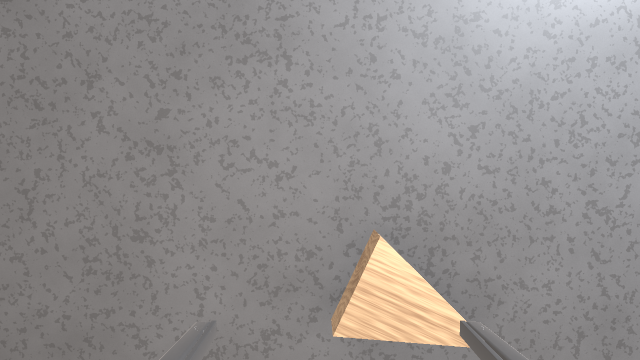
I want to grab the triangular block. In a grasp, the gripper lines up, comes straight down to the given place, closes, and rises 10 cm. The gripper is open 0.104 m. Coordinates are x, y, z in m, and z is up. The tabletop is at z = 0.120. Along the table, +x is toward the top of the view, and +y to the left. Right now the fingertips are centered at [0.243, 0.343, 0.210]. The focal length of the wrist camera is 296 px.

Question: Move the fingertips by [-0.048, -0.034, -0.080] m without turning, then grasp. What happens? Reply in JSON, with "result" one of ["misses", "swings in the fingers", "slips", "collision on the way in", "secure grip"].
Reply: {"result": "collision on the way in"}

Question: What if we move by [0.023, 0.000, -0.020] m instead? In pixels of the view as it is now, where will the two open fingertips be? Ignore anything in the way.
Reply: [230, 259] and [440, 260]

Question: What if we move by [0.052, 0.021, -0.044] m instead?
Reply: [203, 196] and [386, 197]
